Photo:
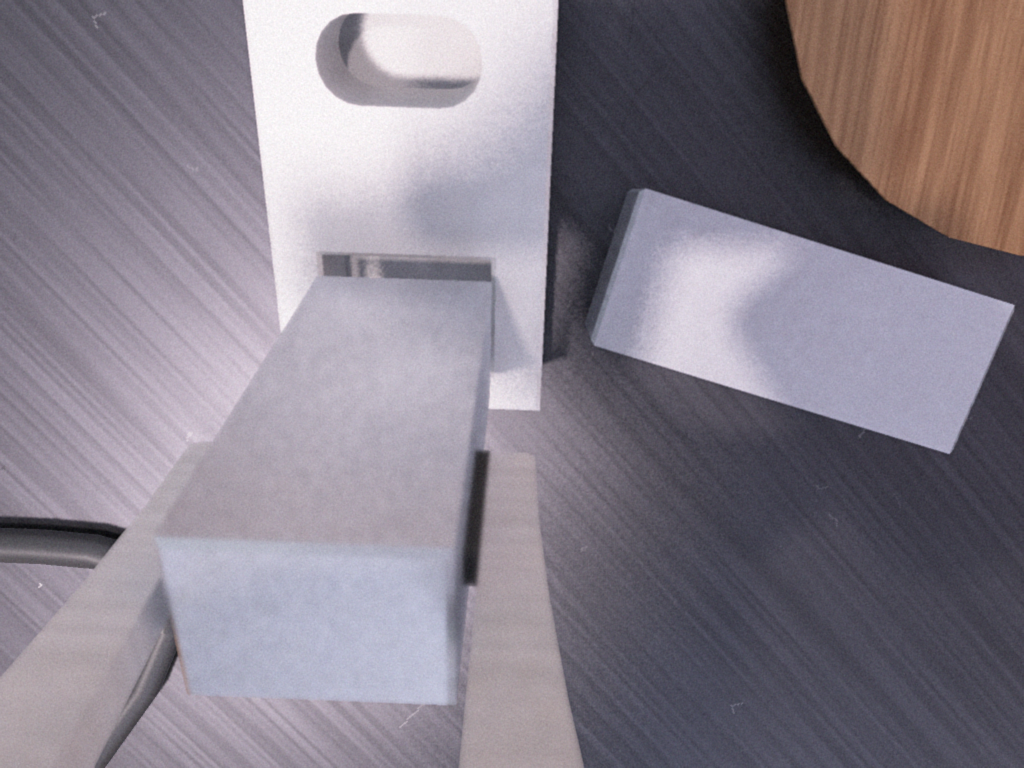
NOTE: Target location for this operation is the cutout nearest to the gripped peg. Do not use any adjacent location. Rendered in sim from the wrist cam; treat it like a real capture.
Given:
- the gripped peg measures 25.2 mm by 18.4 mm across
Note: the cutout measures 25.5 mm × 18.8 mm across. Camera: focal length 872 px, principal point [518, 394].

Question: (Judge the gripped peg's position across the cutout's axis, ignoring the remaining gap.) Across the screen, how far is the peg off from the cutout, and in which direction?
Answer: 1 mm to the right
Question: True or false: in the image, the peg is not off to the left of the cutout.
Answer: True
